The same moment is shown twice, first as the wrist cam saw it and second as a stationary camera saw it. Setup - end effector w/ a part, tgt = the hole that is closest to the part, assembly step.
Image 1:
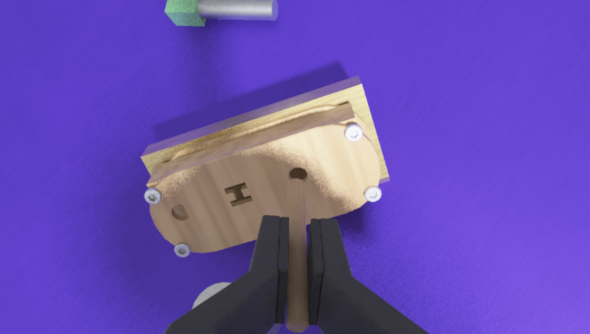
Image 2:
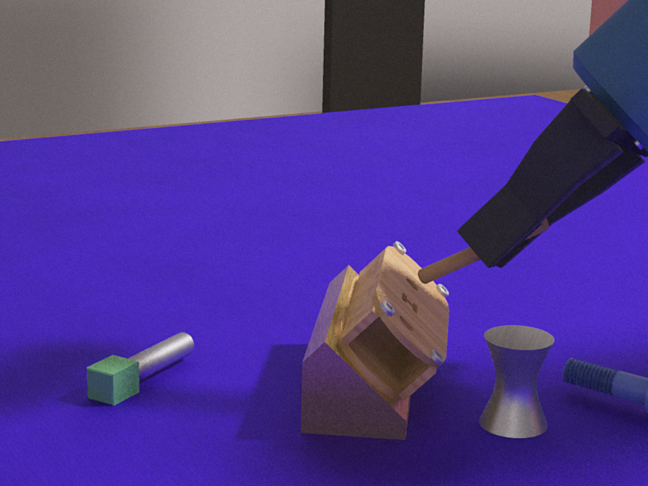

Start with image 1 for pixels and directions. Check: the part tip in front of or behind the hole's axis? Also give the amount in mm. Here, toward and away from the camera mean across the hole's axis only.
0 mm
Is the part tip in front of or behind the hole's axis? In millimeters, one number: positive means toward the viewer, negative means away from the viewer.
0
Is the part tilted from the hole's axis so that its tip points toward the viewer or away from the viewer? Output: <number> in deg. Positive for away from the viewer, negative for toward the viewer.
-18
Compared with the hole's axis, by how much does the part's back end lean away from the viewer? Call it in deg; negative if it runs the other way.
18
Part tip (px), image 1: [295, 182]
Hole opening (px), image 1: [298, 176]
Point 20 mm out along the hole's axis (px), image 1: [298, 206]
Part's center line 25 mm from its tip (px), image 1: [296, 242]
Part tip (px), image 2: [420, 277]
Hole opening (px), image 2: [412, 284]
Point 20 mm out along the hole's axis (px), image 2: [450, 249]
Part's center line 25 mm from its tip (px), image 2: [479, 251]
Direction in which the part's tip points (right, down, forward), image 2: [-0.86, 0.40, 0.32]
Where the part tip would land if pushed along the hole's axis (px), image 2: [412, 284]
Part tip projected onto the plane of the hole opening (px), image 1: [295, 177]
